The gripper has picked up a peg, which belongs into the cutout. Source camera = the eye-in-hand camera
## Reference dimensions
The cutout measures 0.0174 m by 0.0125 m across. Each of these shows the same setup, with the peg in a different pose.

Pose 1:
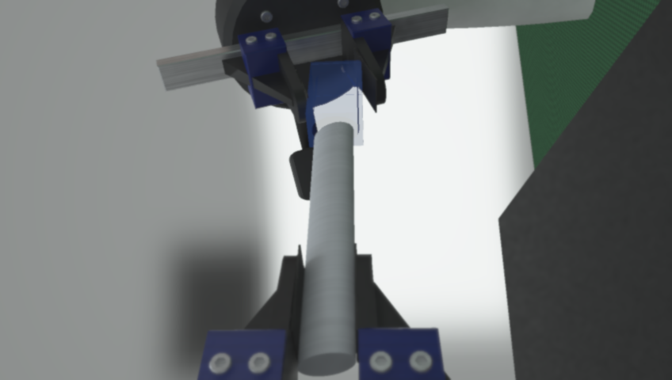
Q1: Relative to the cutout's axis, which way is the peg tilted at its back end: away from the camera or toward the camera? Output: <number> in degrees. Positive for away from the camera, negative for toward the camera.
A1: 0
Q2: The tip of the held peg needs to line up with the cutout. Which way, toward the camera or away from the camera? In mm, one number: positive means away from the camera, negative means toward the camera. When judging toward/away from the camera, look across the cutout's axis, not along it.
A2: 1.8
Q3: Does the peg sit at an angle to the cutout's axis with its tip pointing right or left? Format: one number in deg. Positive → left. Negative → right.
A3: 0
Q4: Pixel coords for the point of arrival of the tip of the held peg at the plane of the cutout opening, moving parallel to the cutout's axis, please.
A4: [334, 126]

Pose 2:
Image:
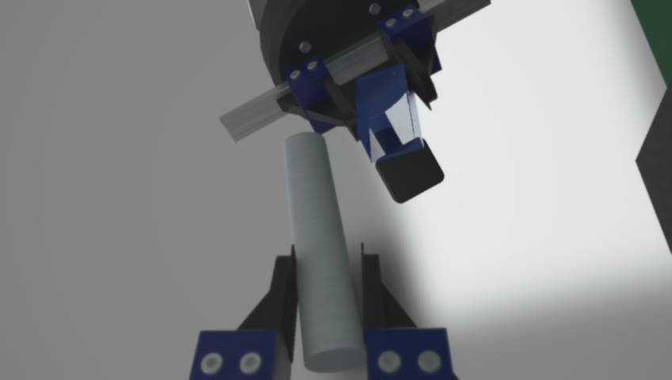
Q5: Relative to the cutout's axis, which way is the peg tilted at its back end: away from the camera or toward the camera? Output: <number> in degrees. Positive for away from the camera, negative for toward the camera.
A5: -4
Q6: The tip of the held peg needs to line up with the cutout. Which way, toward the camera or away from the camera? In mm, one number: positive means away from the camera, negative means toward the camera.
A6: 1.3
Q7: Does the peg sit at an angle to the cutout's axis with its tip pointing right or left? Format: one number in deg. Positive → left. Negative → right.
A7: 8
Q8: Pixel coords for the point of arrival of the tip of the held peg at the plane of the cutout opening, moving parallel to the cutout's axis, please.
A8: [305, 139]

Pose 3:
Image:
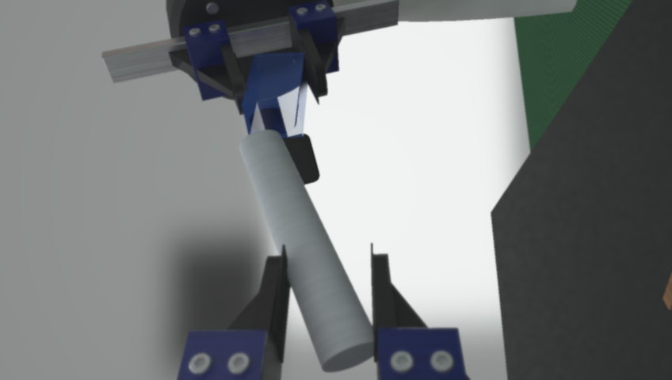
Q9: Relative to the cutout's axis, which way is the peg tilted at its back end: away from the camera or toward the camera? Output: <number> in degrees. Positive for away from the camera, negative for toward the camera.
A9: -6
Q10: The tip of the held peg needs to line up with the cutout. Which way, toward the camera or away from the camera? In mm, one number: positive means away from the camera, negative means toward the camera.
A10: -1.1
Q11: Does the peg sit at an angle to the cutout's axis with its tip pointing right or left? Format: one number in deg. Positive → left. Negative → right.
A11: 21
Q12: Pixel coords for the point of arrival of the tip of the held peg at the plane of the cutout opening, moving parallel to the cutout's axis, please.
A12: [264, 122]

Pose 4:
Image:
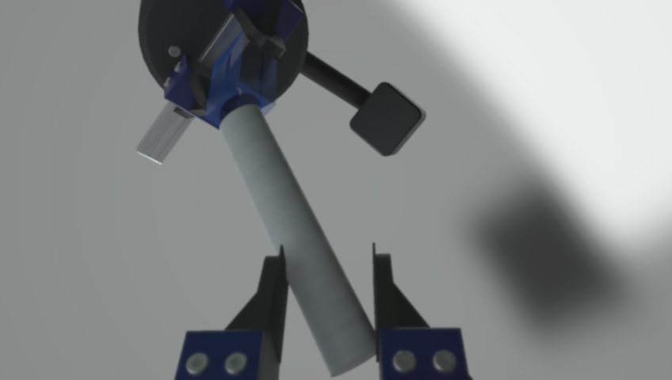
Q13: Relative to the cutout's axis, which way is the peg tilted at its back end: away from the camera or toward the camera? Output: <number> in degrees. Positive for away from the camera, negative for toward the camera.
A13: 6
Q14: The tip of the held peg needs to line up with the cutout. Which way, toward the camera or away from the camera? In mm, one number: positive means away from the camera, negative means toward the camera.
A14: 4.6
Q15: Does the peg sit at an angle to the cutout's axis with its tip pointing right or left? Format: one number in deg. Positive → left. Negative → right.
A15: 23
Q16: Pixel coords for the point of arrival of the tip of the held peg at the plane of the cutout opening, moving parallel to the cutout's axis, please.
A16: [241, 101]

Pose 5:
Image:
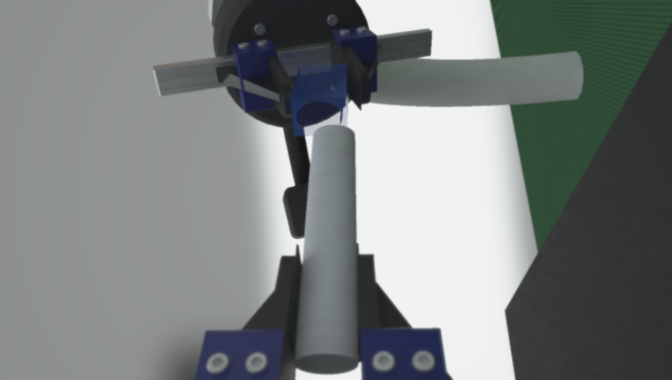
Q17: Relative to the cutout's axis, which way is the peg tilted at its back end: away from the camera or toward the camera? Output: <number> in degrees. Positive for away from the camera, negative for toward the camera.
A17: 11
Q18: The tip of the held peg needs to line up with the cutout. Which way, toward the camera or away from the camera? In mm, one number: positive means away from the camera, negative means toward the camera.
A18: -1.1
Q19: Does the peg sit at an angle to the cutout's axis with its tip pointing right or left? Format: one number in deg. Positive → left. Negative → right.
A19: 2
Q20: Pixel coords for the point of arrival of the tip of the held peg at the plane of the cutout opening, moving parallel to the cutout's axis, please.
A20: [335, 121]

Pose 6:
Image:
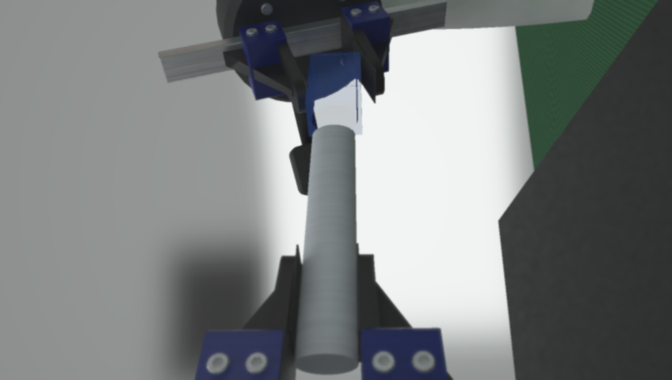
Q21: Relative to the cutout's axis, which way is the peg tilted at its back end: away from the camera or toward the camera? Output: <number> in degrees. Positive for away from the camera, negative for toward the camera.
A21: 0
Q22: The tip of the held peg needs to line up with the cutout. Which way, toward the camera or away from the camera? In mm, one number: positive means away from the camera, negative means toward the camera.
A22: 0.0
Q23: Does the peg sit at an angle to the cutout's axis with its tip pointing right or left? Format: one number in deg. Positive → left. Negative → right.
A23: 0
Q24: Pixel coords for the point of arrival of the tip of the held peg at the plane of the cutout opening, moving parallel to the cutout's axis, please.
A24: [334, 119]

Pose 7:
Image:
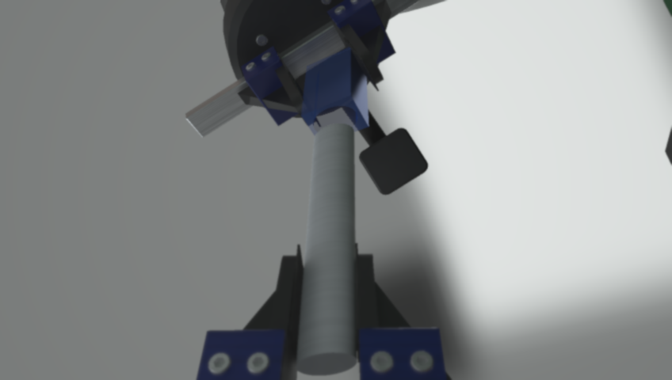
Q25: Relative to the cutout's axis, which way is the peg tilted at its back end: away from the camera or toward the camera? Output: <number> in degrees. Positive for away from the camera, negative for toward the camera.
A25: 0
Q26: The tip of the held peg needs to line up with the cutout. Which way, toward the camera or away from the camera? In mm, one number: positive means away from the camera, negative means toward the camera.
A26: 1.0
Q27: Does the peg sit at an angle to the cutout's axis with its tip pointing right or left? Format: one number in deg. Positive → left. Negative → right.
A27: 0
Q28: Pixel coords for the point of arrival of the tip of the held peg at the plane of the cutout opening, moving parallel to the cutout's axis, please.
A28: [334, 119]

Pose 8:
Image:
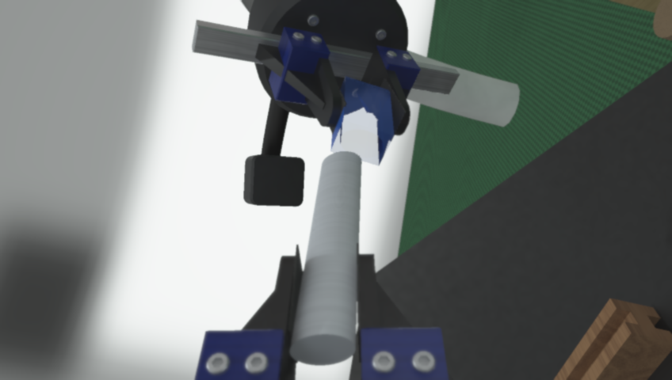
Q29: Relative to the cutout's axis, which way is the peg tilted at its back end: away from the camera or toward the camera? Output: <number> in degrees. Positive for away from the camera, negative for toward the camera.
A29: -7
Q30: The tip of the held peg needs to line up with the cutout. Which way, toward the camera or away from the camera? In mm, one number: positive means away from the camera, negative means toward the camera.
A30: -1.0
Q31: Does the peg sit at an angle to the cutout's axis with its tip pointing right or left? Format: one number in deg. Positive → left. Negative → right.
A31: -1
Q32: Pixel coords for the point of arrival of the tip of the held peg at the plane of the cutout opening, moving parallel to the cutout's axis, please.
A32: [342, 145]
